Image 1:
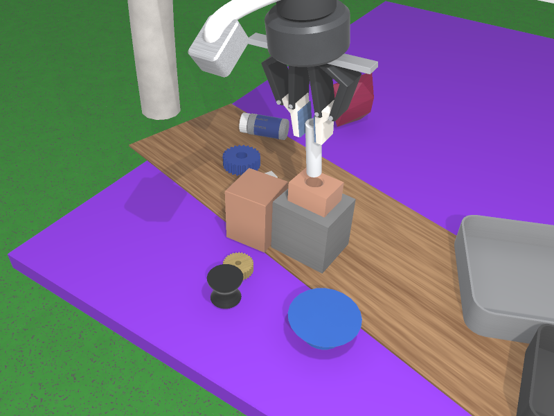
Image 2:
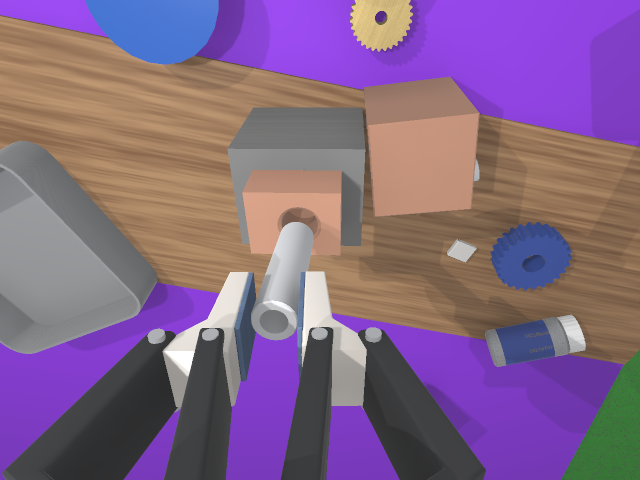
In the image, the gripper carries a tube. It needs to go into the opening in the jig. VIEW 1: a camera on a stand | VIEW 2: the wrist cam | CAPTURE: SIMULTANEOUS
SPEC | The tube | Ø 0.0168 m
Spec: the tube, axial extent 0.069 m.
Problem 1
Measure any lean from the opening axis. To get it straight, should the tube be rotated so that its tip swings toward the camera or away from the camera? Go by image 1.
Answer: Toward the camera
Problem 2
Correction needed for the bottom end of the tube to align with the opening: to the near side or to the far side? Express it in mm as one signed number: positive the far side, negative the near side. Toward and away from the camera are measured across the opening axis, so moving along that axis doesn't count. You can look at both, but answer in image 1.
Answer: +1.7
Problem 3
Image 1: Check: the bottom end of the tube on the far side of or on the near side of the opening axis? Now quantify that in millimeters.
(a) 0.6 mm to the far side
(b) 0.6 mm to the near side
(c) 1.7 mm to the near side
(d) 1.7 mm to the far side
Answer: c
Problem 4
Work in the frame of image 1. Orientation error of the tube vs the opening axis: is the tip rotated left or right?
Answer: right
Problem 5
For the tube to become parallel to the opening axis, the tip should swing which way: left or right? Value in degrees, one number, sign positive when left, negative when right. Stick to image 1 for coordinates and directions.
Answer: +4
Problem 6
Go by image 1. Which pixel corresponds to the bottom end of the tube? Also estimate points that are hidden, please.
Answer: (314, 172)
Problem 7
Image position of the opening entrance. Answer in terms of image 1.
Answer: (314, 181)
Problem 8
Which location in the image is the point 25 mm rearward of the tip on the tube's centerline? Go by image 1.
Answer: (313, 155)
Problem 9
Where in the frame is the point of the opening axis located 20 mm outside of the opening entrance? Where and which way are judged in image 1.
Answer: (315, 166)
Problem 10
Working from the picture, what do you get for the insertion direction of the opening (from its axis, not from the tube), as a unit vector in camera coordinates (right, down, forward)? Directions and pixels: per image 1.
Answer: [-0.03, 0.77, 0.64]
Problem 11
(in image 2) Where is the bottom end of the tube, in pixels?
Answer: (296, 237)
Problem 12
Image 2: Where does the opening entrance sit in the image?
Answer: (299, 226)
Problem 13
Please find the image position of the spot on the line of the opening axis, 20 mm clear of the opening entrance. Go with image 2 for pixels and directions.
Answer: (295, 248)
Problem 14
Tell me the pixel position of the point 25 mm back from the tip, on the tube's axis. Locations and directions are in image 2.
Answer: (290, 261)
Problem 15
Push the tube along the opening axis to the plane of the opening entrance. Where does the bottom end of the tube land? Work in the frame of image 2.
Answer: (299, 222)
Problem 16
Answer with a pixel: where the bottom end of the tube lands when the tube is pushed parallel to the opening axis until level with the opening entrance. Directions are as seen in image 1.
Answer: (313, 181)
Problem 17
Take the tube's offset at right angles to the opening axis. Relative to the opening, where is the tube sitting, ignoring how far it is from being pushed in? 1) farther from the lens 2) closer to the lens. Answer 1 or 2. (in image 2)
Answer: 2
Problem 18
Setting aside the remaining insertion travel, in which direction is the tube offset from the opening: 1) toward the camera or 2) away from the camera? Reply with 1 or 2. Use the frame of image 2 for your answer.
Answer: 1
